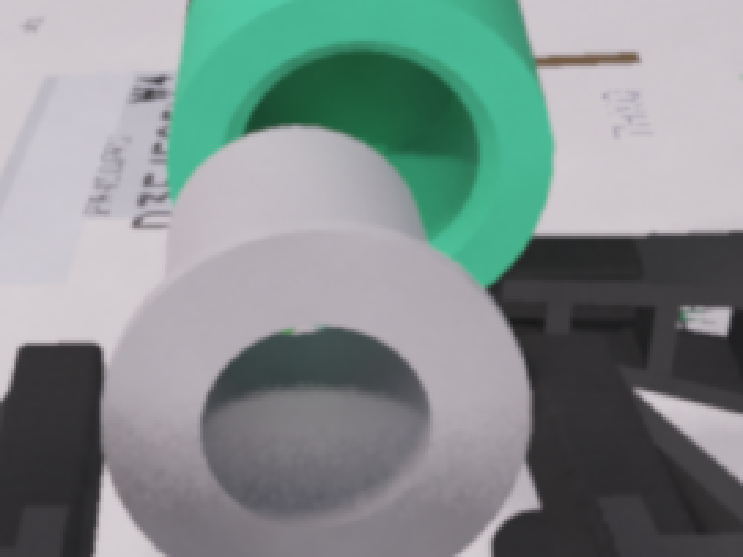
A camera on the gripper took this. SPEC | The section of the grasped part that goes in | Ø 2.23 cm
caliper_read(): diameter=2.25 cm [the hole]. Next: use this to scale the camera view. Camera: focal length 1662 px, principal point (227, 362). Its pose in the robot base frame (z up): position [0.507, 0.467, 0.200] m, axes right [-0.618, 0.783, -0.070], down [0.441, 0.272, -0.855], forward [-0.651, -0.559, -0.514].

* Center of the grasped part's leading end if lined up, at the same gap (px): (363, 246)
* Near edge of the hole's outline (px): (358, 59)
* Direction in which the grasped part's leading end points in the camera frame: [-0.01, -0.46, 0.89]
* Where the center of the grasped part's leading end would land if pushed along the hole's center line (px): (295, 173)
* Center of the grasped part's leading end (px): (294, 249)
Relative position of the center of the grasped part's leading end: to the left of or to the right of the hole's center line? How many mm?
6.0 mm left
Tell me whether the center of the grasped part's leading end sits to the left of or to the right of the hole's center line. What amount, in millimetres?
6.0 mm left
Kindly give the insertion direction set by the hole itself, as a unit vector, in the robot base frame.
[-0.81, -0.58, 0.07]
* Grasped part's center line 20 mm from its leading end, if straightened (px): (293, 385)
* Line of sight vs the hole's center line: 28.7°
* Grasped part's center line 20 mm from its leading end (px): (307, 354)
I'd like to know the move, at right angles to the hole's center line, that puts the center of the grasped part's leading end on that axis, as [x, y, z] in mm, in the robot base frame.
[-3.5, 4.8, 0.0]
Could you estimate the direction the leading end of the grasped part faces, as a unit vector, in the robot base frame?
[-0.77, -0.63, -0.06]
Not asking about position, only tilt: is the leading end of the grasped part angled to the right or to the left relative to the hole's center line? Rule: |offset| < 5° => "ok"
ok
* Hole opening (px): (359, 170)
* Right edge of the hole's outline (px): (481, 167)
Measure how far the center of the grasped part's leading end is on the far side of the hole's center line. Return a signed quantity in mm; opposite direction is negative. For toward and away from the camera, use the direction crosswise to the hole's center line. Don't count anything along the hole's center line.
0.1
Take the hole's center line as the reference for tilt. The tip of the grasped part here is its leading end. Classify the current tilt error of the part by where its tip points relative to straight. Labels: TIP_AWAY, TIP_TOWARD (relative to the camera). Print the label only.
TIP_AWAY
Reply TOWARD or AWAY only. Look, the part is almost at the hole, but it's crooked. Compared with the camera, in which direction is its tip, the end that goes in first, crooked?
AWAY
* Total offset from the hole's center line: 6.0 mm
